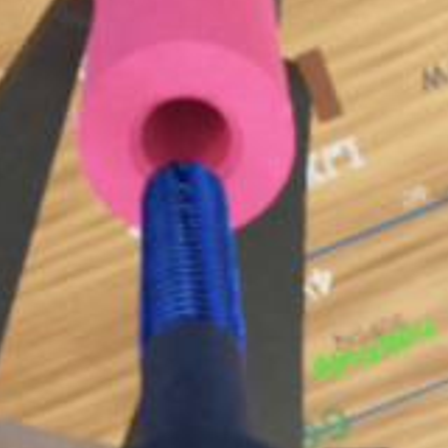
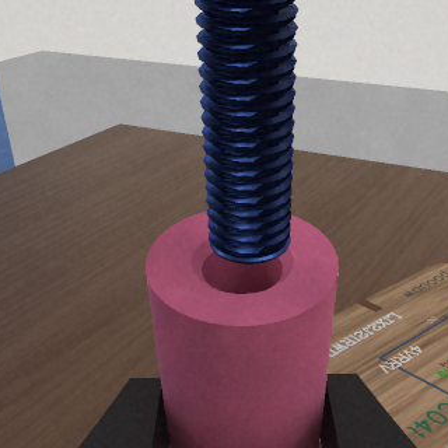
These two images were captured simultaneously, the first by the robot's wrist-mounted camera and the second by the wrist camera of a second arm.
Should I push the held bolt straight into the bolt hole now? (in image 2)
No. Swing the held bolt's back end 3° toward the viewer, pivoting on its tip. Move the held bolt 1 mm to the left and 4 mm away from the viewer. Then guide it straight in.
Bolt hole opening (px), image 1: (186, 144)
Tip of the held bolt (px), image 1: (183, 198)
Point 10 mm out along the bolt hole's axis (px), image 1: (187, 185)
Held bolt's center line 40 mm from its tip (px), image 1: (194, 392)
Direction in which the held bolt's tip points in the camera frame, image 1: [-0.06, -0.53, 0.84]
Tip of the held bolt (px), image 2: (249, 242)
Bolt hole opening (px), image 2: (242, 260)
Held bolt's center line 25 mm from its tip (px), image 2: (246, 21)
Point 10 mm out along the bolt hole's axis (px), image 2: (241, 193)
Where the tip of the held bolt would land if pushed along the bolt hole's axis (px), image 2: (249, 279)
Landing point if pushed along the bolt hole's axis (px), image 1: (183, 175)
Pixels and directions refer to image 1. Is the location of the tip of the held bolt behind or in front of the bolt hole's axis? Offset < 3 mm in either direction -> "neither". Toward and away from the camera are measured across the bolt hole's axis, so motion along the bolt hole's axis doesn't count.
Behind
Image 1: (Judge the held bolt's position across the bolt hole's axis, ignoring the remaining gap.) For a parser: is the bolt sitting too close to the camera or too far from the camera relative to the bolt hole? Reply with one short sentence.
It is too far from the camera.
